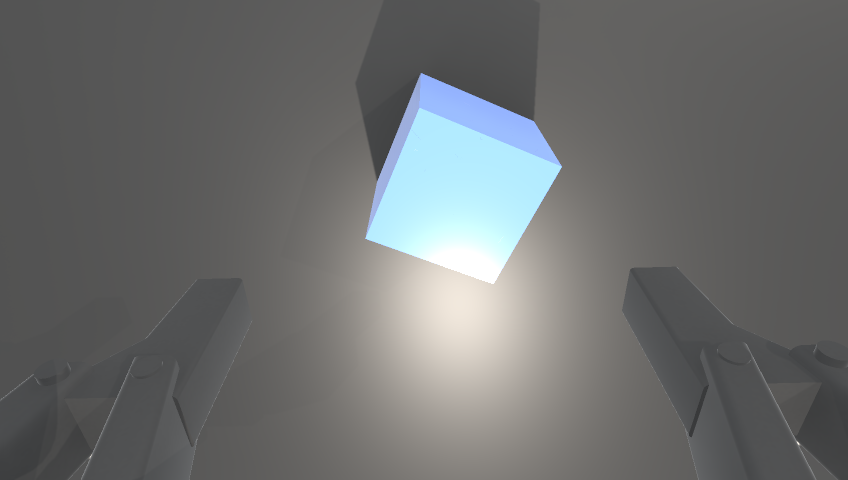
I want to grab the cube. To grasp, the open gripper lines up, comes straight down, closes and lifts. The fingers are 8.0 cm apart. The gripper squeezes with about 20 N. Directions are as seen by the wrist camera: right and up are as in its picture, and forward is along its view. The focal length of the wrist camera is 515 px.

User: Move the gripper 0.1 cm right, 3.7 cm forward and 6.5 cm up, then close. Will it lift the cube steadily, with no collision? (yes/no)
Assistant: no

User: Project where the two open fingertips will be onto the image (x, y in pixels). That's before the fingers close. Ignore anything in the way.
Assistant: (297, 57) and (579, 48)

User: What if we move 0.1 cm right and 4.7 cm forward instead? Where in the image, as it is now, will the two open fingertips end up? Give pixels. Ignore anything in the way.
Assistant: (302, 282) and (567, 275)

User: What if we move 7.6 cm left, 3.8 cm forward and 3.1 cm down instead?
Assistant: (28, 392) and (306, 386)
